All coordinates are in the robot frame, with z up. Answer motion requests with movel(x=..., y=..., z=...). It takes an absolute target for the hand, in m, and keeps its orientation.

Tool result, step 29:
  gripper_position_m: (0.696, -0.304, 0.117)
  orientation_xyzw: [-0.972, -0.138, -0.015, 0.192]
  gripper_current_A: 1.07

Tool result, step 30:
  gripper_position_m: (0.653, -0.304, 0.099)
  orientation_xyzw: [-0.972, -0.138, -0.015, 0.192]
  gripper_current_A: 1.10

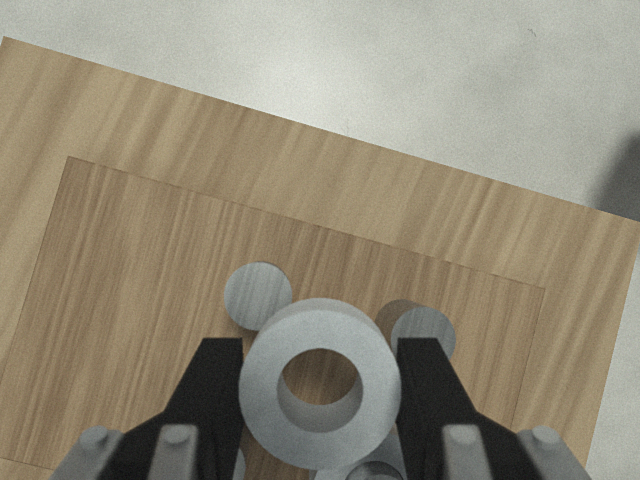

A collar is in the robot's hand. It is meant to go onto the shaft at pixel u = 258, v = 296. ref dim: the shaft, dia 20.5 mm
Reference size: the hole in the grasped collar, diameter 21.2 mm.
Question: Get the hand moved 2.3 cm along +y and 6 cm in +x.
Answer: movel(x=0.713, y=-0.281, z=0.099)
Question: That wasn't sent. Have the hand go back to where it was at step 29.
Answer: movel(x=0.696, y=-0.304, z=0.117)
